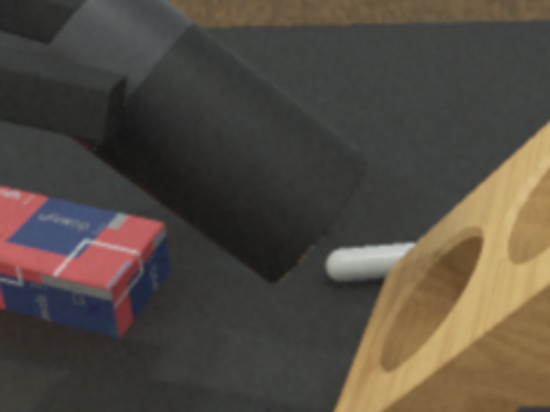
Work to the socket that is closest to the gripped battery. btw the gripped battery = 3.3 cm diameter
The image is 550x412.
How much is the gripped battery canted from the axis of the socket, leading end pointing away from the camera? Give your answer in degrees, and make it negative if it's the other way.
0.0
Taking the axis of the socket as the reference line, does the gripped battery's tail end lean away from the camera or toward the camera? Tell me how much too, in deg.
0.0 degrees
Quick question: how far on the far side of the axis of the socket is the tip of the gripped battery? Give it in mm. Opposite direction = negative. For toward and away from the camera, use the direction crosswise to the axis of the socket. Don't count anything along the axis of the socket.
0.1
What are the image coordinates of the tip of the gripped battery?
[319, 219]
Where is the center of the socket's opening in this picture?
[426, 298]
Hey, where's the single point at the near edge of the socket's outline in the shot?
[446, 313]
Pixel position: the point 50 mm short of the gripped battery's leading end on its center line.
[120, 69]
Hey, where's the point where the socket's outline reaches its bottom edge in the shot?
[377, 365]
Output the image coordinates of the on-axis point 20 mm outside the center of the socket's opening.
[351, 242]
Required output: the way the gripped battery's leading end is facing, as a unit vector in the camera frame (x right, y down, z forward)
[0.78, 0.61, 0.16]
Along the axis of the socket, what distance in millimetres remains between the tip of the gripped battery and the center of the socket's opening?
28.4 mm
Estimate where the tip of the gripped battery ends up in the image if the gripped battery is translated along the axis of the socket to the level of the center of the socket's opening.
[425, 298]
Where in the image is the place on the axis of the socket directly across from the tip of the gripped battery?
[319, 218]
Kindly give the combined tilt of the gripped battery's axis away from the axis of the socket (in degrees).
0.0 degrees
